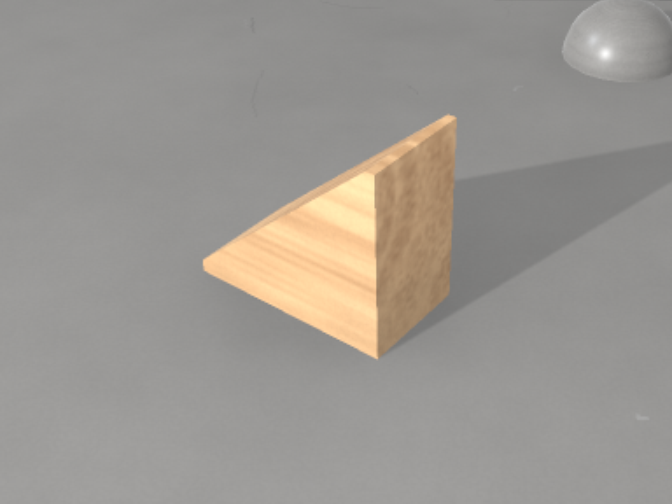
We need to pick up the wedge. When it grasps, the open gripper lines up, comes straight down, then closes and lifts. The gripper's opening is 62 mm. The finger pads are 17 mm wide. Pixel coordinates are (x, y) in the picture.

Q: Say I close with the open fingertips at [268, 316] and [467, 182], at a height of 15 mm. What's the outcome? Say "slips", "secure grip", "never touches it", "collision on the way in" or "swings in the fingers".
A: secure grip
